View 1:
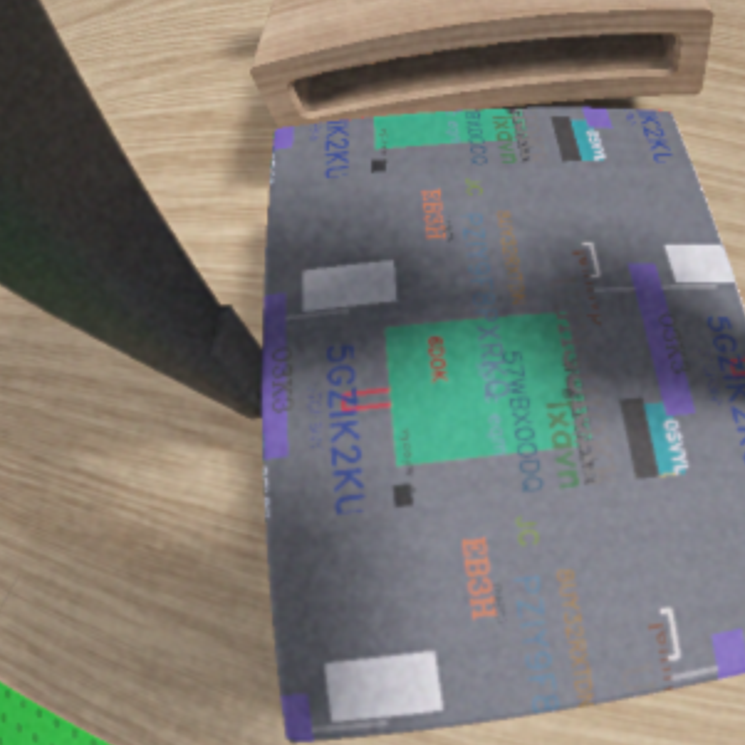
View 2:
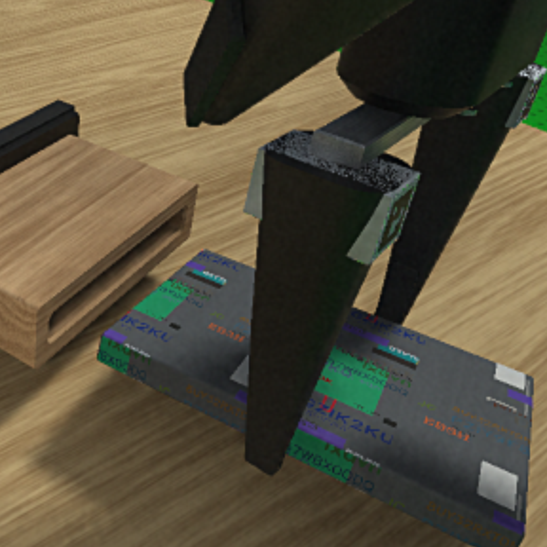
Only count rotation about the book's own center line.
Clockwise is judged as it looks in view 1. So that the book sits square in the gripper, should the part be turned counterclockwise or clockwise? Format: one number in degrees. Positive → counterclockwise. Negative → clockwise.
6
